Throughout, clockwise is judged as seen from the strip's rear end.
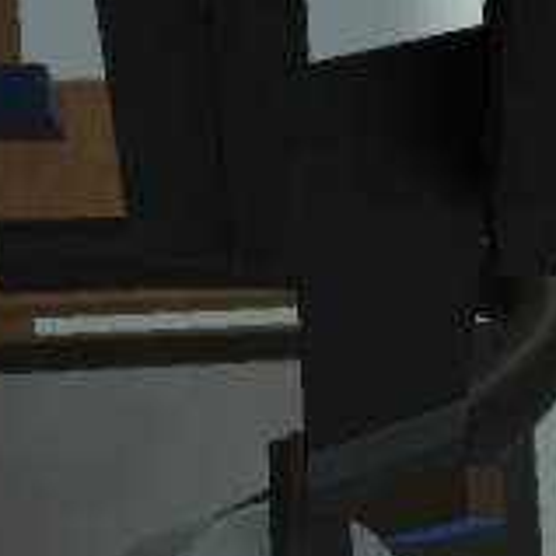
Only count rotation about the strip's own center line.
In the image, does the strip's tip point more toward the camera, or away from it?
away
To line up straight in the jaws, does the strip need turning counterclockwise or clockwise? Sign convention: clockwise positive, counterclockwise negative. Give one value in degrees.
29
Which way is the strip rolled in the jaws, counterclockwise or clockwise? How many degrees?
counterclockwise, 29°
